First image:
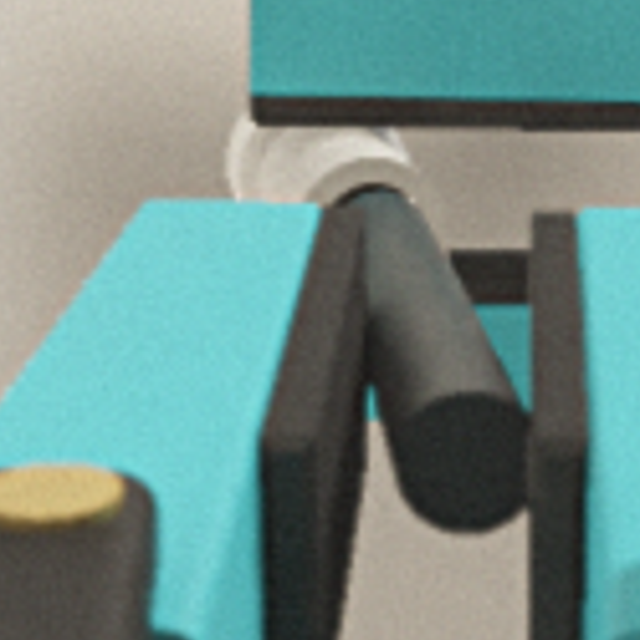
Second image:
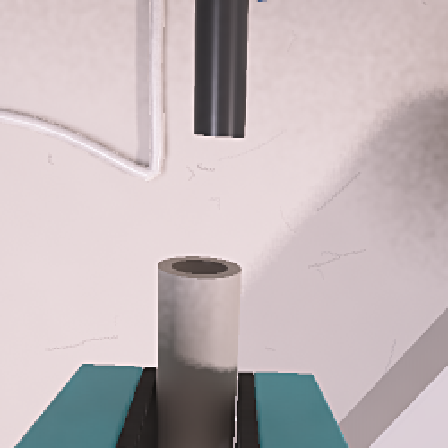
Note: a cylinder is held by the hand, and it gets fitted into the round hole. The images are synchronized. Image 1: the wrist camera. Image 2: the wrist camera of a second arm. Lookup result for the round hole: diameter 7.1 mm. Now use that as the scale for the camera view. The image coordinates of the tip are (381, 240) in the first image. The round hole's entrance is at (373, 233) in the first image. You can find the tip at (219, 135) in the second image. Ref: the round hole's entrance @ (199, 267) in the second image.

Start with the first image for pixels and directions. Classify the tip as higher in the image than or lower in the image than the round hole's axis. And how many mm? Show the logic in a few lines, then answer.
Tip at (381, 240), round hole at (373, 233)
Gap along the axis ≈ 16.0 mm
Pushed straight in, it lands at (349, 205)
Its miss has a component of 28.4 px toward the top of the picture
Scale that way ≈ 14.27 px/mm
Offset = 28.4 / 14.27 = 2.0 mm
Final answer: Higher, 2.0 mm

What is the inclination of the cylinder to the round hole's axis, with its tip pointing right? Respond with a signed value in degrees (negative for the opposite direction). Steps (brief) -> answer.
Tip at (381, 240)
50 mm back along its center line: (452, 421)
If it were straight, that would be at (535, 408)
The difference has a component of 82.4 px left
At about 22.55 px/mm, that's 82.4 / 22.55 = 3.7 mm
Its rear end leans asin(3.7 / 50) = 4° that way, so its tip points right
Final answer: 4
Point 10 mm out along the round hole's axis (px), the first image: (394, 255)
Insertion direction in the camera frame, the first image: [-0.28, -0.23, 0.93]
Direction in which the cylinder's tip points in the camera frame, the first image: [-0.21, -0.24, 0.95]
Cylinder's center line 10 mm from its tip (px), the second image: (221, 46)
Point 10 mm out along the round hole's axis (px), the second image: (201, 187)
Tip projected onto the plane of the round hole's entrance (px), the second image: (215, 264)
